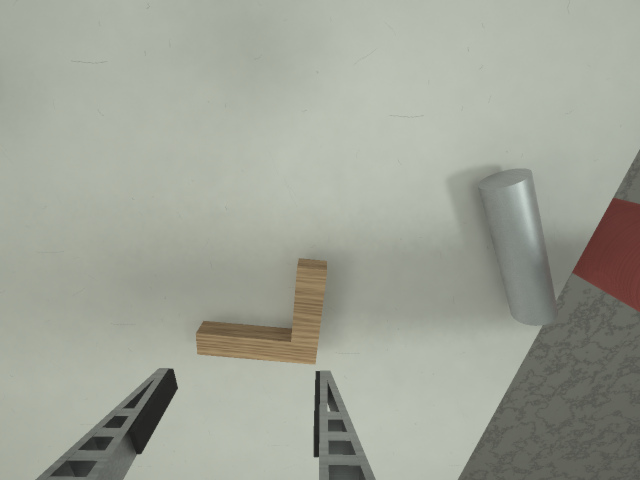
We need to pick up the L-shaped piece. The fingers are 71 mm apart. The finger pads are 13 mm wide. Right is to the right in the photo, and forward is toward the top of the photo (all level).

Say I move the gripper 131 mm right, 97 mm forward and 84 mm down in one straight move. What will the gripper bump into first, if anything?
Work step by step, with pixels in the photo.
Path of the gripper's tip: (245, 379) to (463, 163)
Height above the table: 101 mm to 17 mm
After 156 mm, a finger hits the steel rod at (506, 186).
Answer: The steel rod

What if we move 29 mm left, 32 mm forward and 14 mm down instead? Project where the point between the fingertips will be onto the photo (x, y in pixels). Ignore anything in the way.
(190, 309)

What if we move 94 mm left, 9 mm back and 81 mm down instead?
(154, 302)

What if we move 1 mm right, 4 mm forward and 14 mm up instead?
(240, 397)

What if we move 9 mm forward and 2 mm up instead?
(243, 368)

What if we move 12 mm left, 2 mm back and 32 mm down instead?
(239, 337)

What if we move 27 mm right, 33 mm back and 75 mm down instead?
(307, 333)

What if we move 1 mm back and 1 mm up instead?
(245, 381)

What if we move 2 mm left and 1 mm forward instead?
(241, 377)
